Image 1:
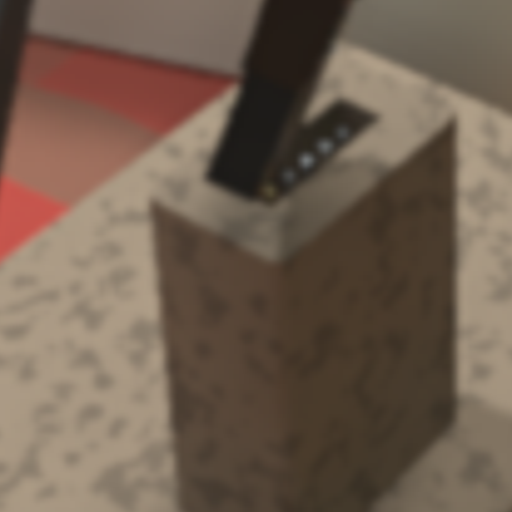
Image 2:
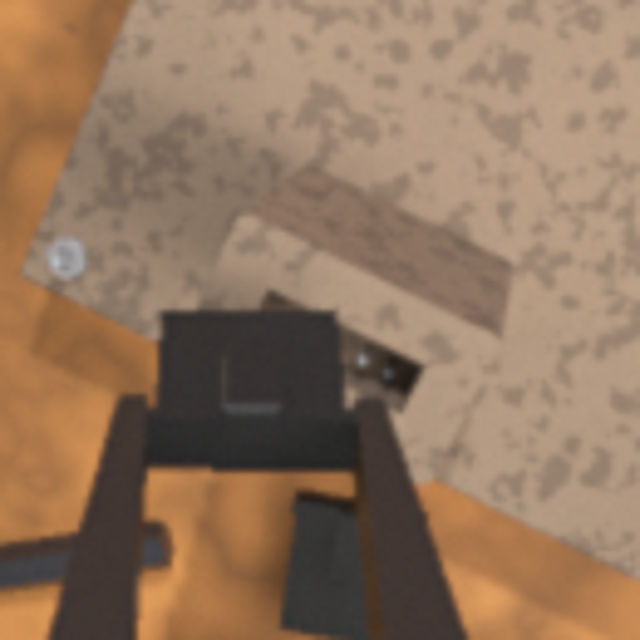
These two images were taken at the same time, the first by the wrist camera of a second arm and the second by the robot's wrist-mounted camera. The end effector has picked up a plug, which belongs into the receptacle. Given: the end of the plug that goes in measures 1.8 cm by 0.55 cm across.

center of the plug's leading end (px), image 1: [254, 151]
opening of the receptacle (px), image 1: [306, 150]
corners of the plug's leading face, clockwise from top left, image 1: [255, 100], [303, 122], [252, 205], [201, 182]
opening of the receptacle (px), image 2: [335, 351]
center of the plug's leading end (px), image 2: [248, 331]
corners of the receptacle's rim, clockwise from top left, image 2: [268, 287], [426, 365], [401, 414], [245, 337]
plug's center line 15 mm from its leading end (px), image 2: [250, 412]
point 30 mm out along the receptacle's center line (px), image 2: [292, 423]
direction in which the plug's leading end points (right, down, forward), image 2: [-0.02, -0.57, 0.82]
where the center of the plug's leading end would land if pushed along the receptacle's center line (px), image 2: [258, 320]
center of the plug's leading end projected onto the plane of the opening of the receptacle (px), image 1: [257, 197]
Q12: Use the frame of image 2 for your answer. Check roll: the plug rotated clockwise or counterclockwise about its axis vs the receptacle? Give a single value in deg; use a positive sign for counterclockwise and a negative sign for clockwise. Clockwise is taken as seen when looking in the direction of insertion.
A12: 22
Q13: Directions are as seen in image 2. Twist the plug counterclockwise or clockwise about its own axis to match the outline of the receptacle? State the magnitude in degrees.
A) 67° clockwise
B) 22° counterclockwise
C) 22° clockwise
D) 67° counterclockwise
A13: C
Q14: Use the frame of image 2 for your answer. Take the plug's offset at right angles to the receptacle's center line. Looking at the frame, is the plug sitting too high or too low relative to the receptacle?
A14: Too high
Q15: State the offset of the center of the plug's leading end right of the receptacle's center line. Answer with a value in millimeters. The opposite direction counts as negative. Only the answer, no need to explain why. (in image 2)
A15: -8
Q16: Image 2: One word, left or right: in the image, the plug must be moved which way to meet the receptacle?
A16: right
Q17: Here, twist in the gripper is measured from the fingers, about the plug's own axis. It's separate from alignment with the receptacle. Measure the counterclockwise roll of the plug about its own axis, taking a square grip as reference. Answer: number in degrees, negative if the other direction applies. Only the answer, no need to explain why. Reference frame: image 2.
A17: 0
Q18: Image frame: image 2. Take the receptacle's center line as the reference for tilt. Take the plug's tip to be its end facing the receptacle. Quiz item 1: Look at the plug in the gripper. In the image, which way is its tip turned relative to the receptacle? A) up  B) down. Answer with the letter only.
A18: A
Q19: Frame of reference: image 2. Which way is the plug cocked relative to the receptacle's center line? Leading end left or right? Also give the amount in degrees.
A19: 10° left
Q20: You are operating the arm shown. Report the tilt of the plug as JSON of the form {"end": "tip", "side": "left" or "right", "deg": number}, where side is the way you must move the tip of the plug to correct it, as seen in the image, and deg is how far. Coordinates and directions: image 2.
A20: {"end": "tip", "side": "right", "deg": 10}
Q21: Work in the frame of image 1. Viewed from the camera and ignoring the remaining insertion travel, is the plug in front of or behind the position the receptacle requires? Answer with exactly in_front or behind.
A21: in_front
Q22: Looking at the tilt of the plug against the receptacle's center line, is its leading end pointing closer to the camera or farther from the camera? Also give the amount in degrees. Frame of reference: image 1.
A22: 5° closer
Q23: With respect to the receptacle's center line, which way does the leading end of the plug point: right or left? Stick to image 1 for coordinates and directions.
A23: left
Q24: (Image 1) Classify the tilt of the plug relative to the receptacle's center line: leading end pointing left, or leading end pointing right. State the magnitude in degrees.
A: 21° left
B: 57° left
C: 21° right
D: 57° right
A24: A
